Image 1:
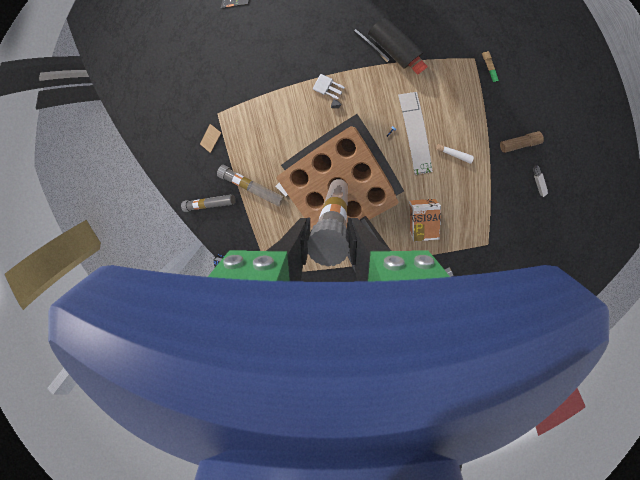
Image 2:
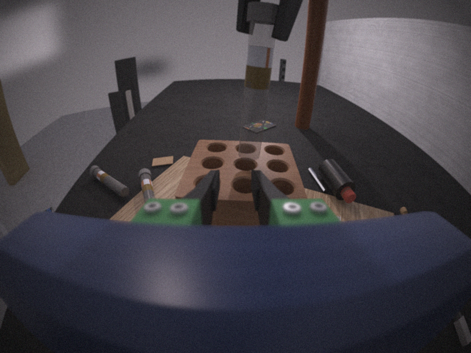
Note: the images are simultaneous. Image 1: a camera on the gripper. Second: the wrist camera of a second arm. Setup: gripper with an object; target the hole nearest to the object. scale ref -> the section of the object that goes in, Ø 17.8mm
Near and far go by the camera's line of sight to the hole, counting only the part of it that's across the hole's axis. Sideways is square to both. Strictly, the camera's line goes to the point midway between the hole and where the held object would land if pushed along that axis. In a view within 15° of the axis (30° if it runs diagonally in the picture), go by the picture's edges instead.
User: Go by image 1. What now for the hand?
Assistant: Swing the object's tail end 3 degrees left, pivoting on its tip. Shift the object 0.001 m left and 0.002 m farther from the camera. Then guide it straight in.
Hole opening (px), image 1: (337, 187)
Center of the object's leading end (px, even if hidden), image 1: (338, 187)
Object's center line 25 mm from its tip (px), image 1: (337, 195)
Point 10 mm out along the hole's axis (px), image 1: (336, 189)
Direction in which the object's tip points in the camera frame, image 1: [0.09, -0.41, 0.91]
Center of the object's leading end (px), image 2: (248, 155)
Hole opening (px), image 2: (245, 163)
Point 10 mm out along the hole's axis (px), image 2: (246, 153)
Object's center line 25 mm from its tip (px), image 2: (252, 128)
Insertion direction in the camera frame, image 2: [-0.02, 0.81, 0.59]
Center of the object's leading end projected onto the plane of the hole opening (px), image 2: (248, 163)
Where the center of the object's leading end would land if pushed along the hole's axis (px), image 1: (339, 185)
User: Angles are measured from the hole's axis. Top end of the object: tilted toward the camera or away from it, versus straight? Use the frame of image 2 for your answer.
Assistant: Toward
